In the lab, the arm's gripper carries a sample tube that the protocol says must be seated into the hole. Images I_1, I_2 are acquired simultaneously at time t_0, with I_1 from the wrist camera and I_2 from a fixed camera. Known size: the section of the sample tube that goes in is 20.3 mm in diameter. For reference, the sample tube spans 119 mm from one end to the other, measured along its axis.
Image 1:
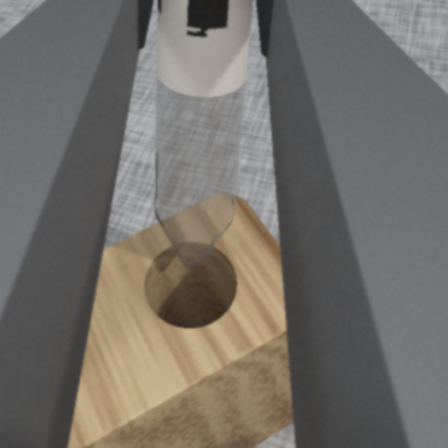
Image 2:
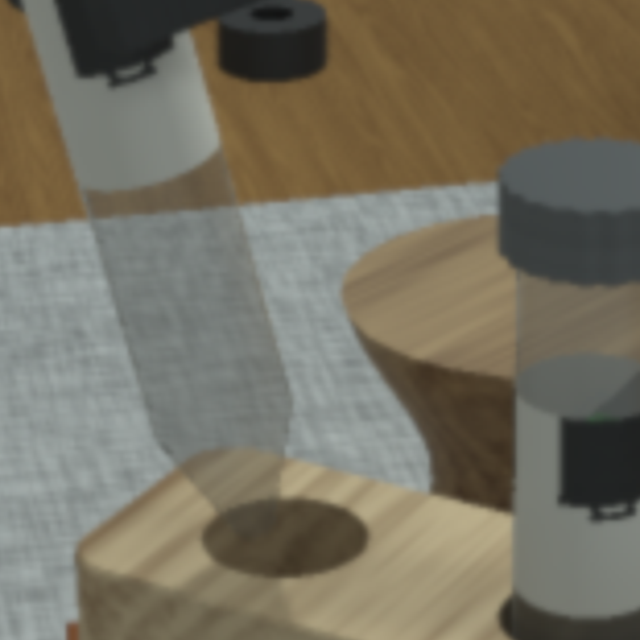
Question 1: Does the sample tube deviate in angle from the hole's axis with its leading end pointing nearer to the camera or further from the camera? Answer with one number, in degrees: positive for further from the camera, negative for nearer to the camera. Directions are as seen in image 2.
-1
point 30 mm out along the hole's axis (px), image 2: (281, 348)

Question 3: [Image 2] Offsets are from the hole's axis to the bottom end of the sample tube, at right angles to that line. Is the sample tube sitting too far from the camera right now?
No
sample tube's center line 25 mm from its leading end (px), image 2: (211, 376)
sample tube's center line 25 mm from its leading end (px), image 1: (195, 188)
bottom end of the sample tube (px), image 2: (255, 529)

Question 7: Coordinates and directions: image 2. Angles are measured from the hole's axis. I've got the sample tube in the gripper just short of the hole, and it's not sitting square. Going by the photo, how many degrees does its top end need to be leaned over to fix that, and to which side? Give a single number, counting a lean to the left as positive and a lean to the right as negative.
-13°
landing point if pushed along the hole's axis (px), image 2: (256, 543)
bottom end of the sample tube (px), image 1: (191, 261)
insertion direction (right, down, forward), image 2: [0.02, 0.92, 0.40]
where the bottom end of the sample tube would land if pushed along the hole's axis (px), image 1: (192, 266)
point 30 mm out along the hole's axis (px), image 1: (178, 212)
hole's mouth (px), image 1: (190, 282)
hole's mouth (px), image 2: (285, 536)
